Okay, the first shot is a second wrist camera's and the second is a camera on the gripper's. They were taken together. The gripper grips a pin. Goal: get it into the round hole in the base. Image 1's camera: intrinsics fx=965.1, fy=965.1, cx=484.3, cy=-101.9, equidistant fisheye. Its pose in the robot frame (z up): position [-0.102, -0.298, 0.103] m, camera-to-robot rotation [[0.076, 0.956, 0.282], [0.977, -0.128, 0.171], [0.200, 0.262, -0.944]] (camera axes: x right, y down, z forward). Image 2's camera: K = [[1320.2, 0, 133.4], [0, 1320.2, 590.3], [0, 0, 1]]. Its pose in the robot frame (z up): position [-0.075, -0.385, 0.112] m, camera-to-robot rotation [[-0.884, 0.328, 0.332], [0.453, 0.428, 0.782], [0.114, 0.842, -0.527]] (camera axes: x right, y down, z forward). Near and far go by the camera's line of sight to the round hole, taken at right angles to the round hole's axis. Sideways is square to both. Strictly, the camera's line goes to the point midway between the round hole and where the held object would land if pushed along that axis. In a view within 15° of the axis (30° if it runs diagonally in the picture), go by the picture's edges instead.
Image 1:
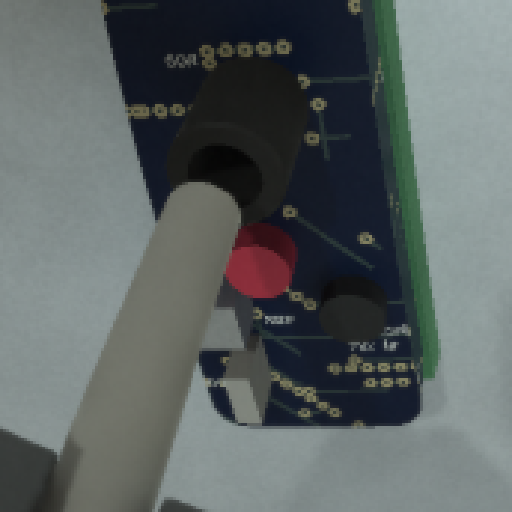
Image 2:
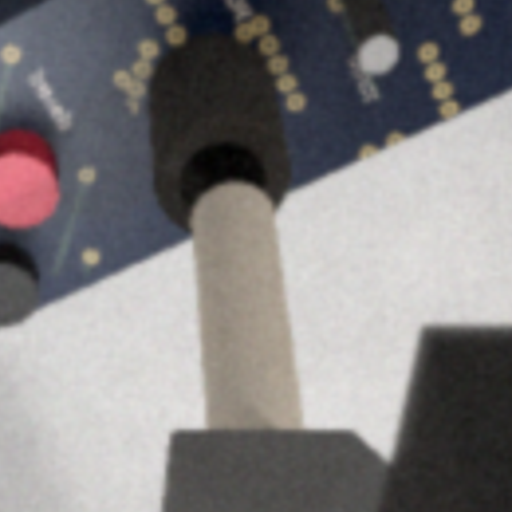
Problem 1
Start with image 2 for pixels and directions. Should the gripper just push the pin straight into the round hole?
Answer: Yes. It's lined up and straight, so guide it straight in.
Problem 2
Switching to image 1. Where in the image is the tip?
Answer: [203, 212]
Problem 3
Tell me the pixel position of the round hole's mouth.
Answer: [224, 177]
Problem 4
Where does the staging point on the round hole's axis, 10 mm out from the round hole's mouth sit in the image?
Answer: [199, 241]
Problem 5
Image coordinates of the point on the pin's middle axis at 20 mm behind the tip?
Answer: [143, 376]
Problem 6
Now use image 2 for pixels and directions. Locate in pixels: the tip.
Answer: [233, 219]
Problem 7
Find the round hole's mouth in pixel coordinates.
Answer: [222, 181]
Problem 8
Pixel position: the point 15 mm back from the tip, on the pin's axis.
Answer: [245, 340]
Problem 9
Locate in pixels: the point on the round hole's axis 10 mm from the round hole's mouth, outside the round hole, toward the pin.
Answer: [232, 251]
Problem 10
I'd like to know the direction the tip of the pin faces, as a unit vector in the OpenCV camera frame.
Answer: [-0.01, -0.76, 0.65]
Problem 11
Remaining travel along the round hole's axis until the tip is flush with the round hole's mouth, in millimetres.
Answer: 6.5 mm
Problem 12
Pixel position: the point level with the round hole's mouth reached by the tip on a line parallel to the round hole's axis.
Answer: [226, 175]
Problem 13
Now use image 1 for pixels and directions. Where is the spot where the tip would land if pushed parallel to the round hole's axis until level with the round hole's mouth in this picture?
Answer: [220, 173]
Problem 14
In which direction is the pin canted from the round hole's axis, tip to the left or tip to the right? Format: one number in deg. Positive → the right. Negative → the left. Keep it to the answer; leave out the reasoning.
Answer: -0.9
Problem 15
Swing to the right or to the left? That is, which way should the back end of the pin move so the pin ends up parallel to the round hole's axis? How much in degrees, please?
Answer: 0.9° left
